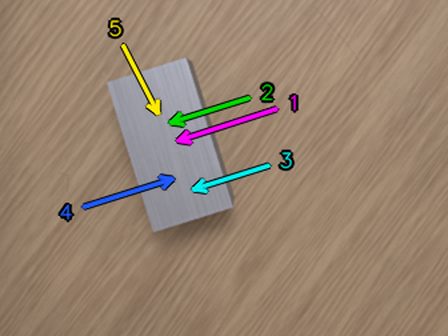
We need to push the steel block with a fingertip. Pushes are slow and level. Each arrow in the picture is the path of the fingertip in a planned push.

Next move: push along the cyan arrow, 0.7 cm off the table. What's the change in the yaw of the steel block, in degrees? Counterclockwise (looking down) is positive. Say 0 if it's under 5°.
-33
